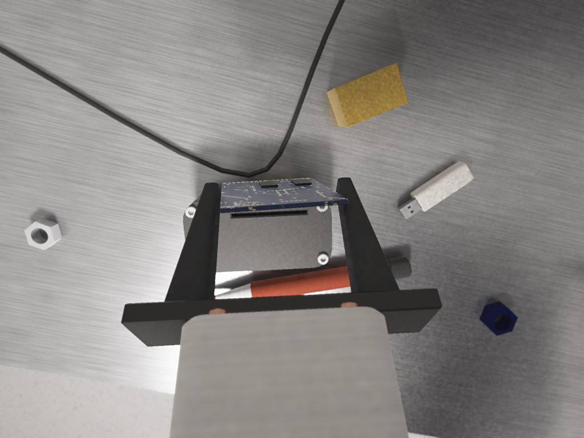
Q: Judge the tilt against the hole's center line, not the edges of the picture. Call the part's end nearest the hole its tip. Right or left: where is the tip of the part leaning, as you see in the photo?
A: left
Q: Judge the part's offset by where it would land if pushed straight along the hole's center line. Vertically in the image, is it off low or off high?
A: High
